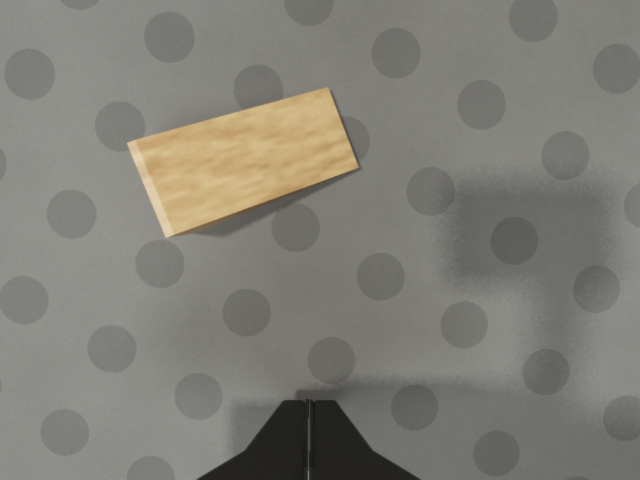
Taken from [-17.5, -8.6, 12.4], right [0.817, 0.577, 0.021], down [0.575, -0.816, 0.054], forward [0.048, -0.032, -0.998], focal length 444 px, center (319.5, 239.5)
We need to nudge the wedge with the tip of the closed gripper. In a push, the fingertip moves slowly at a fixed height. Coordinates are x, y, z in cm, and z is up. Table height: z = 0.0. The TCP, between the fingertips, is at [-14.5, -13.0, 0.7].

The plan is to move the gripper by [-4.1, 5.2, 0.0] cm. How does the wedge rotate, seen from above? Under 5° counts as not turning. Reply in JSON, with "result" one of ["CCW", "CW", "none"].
{"result": "CCW"}

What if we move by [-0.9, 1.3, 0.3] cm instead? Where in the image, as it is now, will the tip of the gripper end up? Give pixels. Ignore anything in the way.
[310, 358]
